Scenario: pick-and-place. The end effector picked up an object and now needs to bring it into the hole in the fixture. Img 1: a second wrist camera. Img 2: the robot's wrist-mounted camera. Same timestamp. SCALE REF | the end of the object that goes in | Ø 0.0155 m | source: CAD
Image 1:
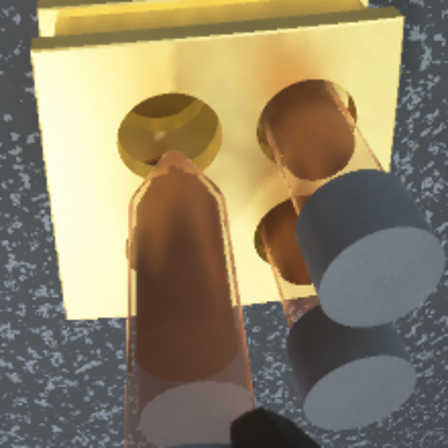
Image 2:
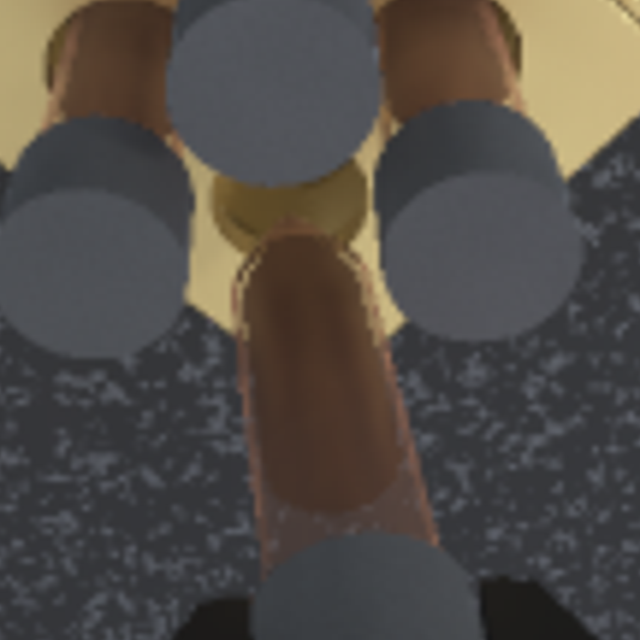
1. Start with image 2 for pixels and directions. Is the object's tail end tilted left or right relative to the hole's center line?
Right

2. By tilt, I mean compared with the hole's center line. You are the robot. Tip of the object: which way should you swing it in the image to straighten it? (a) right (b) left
a
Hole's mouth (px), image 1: (169, 139)
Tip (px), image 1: (173, 158)
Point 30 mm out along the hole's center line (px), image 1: (189, 244)
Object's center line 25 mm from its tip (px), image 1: (180, 258)
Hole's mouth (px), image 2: (289, 201)
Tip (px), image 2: (290, 228)
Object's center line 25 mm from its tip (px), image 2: (312, 352)
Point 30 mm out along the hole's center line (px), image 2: (292, 345)
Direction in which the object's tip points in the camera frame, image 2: [-0.18, -0.43, 0.88]
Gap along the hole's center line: 6.4 mm
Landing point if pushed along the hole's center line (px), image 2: (289, 201)
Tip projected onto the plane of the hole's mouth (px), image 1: (169, 139)

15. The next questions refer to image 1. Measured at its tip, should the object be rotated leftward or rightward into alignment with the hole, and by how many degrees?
Leftward, 4°

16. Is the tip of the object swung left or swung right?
It's swung right.
